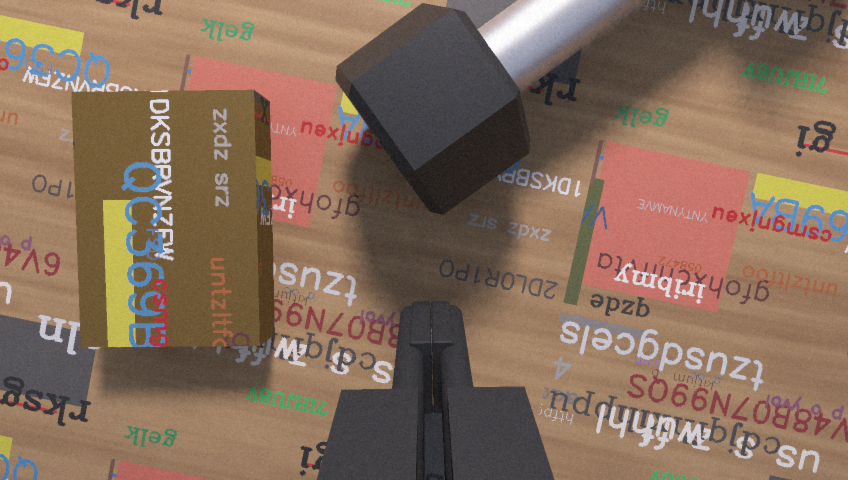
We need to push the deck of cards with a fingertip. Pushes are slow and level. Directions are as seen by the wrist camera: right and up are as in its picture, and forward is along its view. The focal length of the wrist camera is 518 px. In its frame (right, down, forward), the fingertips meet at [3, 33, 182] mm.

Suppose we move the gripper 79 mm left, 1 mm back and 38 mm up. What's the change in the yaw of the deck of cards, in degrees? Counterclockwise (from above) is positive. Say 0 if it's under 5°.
0

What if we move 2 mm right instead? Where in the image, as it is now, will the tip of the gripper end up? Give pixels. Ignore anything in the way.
[438, 333]

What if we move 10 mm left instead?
[404, 333]

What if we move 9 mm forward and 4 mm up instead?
[431, 317]

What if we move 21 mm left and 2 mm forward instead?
[372, 332]
